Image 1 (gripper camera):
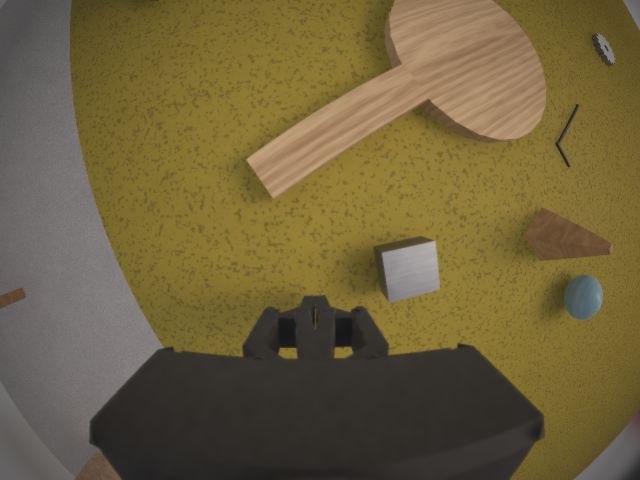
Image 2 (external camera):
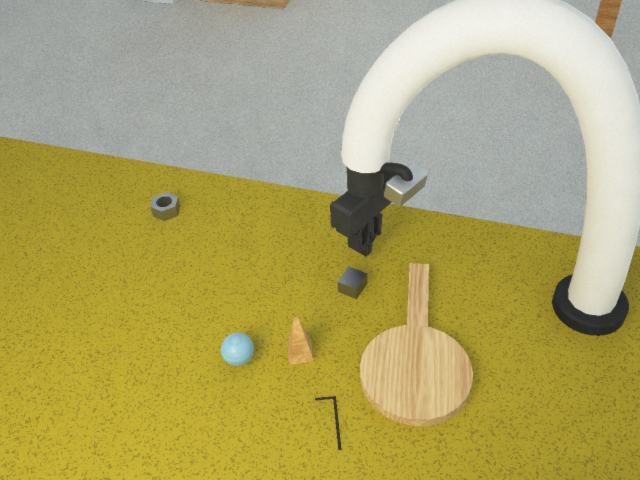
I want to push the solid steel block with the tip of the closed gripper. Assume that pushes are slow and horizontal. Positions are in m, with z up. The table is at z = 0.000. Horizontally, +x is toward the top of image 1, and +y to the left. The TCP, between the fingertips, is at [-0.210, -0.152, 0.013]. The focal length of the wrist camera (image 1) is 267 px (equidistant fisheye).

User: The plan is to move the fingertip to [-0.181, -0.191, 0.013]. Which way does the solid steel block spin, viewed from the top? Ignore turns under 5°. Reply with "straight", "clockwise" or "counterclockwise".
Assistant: clockwise

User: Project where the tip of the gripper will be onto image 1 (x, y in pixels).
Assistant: [384, 256]

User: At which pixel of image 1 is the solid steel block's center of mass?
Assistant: [406, 267]
